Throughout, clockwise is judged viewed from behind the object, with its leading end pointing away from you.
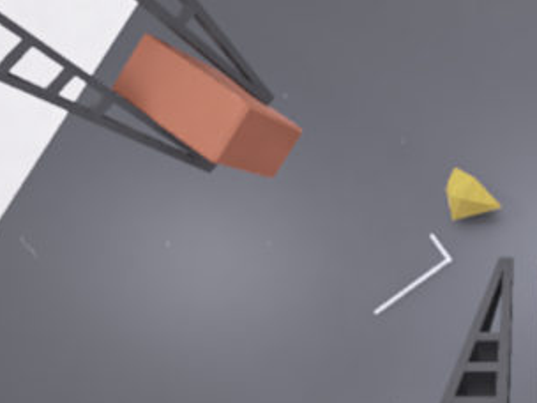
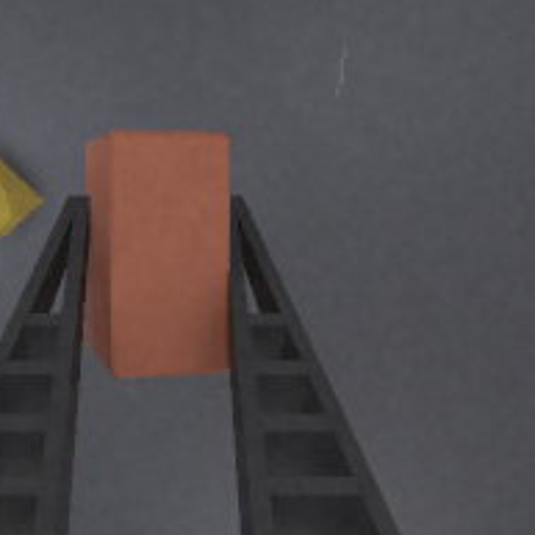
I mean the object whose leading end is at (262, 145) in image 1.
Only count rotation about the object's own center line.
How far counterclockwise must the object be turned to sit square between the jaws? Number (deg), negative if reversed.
13
